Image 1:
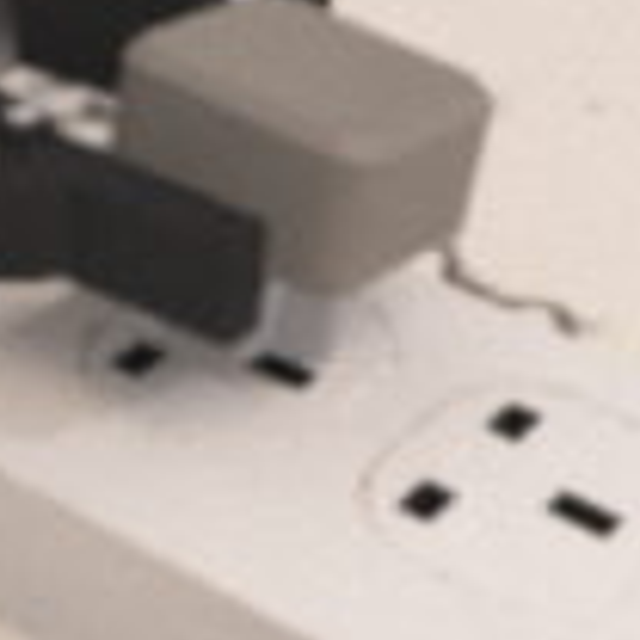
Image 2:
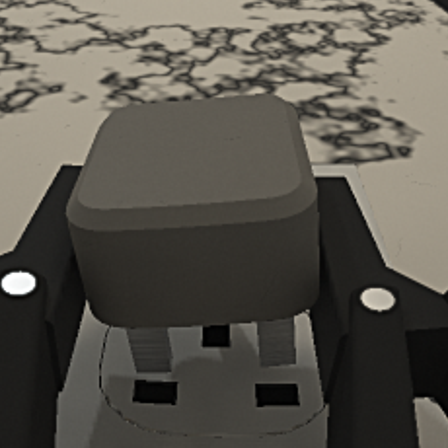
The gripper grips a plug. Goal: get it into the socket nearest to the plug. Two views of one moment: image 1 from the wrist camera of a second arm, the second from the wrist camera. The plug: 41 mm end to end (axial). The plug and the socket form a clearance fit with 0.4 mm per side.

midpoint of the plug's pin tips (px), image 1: x=259, y=329
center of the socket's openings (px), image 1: x=239, y=349
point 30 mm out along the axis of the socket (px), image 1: x=249, y=169
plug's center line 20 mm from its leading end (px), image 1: x=285, y=204
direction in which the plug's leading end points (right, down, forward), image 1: [-0.15, 0.87, 0.47]
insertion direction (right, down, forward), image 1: [-0.02, 0.84, 0.55]
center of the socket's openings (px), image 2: x=216, y=357
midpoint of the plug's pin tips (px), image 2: x=216, y=329
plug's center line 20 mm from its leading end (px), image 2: x=205, y=249
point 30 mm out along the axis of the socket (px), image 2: x=225, y=241
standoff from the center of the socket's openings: 4.9 mm
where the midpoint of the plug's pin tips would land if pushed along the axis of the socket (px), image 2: x=215, y=346
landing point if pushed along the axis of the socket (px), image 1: x=257, y=357
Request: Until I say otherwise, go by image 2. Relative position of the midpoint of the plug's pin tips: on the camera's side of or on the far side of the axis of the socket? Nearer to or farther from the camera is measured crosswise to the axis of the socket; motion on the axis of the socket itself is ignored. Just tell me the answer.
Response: far side
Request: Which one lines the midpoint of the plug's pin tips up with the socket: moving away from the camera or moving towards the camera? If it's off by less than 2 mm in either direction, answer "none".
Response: towards
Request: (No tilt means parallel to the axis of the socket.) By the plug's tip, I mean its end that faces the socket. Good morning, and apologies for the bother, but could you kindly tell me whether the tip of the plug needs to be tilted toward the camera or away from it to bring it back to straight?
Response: Away
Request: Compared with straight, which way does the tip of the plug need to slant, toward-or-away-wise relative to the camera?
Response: Away from the camera
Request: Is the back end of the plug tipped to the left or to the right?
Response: left
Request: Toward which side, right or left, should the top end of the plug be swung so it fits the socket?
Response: right
